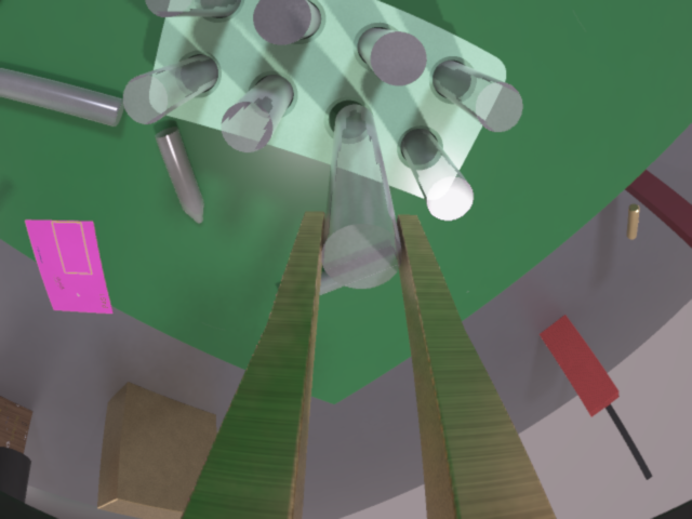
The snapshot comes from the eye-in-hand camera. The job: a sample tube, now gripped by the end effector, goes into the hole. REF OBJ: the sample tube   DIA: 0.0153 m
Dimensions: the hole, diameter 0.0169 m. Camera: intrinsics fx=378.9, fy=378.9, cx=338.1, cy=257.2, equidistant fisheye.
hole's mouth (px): [348, 120]
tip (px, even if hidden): [354, 122]
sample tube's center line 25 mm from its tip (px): [356, 143]
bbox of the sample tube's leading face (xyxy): [337, 105, 372, 138]
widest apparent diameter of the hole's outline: 41 px
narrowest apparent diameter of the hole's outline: 39 px
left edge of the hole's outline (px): [328, 120]
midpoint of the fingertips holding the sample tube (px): [360, 225]
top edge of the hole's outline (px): [349, 100]
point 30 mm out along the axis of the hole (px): [351, 142]
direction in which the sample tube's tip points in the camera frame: [0.02, -0.60, 0.80]
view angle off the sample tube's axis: 16.4°
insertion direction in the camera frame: [-0.01, -0.58, 0.82]
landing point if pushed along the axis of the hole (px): [354, 118]
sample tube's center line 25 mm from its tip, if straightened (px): [358, 141]
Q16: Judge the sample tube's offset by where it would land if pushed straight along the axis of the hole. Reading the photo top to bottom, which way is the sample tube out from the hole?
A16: Toward the top
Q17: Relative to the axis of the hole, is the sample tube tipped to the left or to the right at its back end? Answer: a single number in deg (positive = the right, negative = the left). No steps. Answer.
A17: -1.7
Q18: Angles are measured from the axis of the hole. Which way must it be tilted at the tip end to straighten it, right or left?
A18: left
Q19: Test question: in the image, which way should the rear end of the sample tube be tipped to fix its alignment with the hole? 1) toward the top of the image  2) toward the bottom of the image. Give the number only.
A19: 1
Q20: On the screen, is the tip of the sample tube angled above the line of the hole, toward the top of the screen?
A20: Yes
